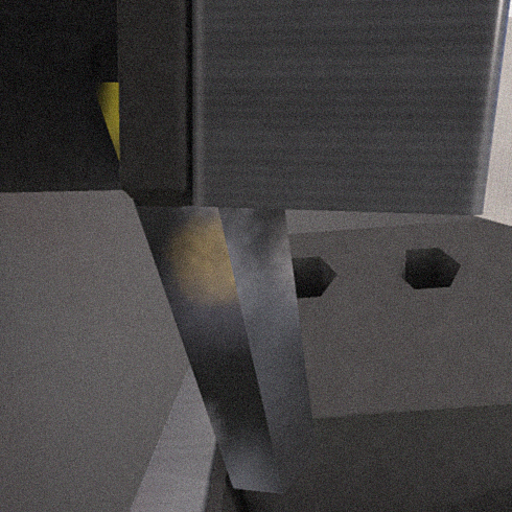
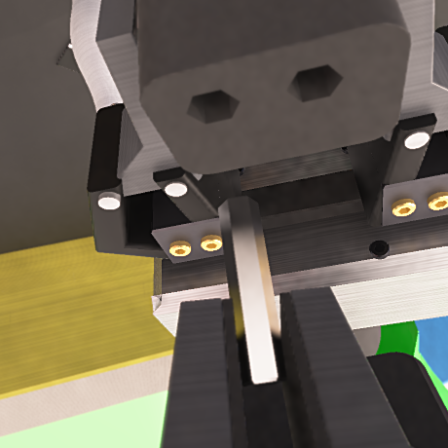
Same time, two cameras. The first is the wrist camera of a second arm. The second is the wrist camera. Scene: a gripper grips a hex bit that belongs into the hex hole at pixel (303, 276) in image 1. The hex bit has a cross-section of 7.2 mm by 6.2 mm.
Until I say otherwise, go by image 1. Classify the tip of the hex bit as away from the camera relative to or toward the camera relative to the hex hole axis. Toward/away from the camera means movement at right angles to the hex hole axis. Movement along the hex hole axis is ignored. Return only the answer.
toward
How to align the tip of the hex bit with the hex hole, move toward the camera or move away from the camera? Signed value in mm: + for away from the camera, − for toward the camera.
+22.4
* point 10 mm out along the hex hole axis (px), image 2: [219, 169]
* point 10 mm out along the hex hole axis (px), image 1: [292, 205]
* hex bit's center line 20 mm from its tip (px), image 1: [221, 245]
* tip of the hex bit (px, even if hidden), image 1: [270, 451]
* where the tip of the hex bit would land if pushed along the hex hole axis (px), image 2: [235, 184]
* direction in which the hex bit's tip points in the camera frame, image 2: [-0.12, -0.88, 0.46]
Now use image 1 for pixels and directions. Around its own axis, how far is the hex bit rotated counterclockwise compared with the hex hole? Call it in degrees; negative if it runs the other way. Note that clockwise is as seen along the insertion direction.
-11
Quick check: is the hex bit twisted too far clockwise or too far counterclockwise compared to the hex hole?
clockwise
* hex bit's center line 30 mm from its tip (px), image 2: [264, 382]
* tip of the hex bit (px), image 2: [237, 203]
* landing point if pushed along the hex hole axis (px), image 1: [277, 477]
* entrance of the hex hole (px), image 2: [212, 107]
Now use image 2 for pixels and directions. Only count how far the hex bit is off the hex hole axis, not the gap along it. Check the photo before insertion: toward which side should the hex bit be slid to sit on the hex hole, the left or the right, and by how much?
The left, 2.0 mm
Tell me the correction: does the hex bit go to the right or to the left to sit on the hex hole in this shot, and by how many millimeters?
To the left, 2.0 millimeters
